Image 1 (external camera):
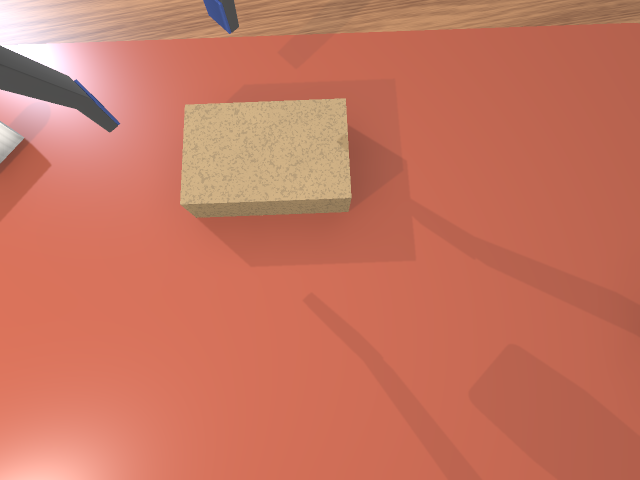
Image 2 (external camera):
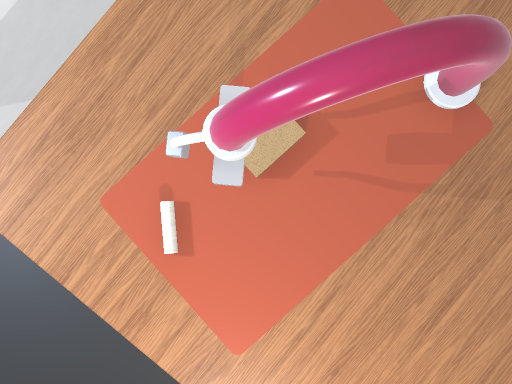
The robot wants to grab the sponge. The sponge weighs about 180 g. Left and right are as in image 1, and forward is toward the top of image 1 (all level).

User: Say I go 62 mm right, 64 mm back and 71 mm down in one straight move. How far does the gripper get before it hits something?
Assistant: About 78 mm
